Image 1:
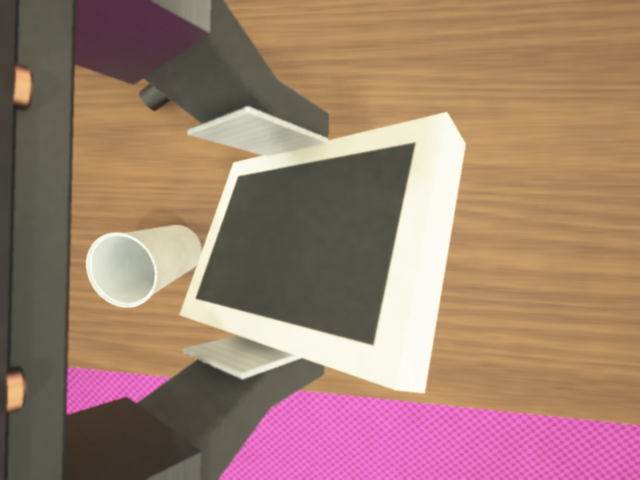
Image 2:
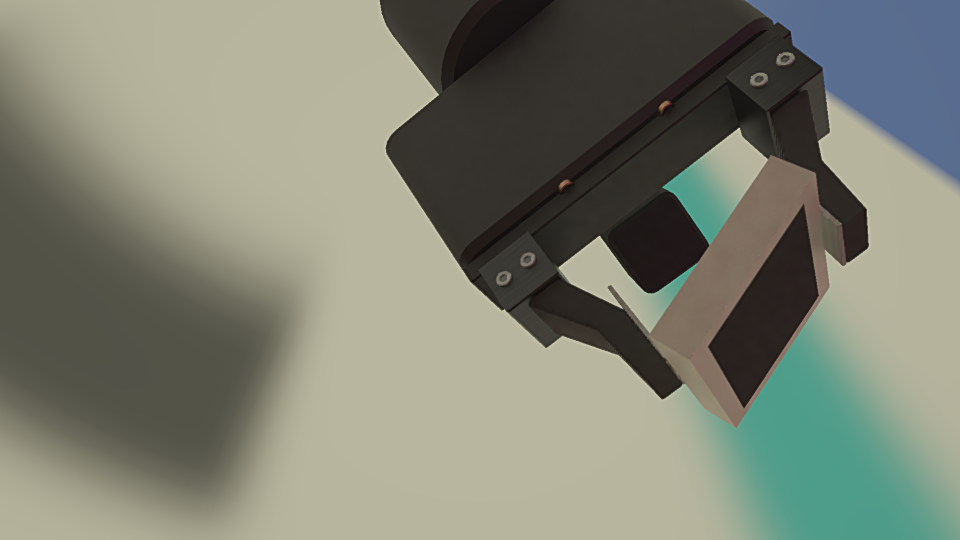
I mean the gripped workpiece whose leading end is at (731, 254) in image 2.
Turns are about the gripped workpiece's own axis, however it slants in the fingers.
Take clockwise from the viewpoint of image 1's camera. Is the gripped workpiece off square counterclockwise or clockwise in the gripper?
Clockwise
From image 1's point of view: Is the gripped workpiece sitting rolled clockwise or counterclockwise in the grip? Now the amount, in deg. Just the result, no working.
20° clockwise
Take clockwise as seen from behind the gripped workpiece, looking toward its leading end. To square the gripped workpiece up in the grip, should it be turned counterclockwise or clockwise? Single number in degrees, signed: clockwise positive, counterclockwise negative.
-20
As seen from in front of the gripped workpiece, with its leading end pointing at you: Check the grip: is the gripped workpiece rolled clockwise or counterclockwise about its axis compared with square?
Counterclockwise
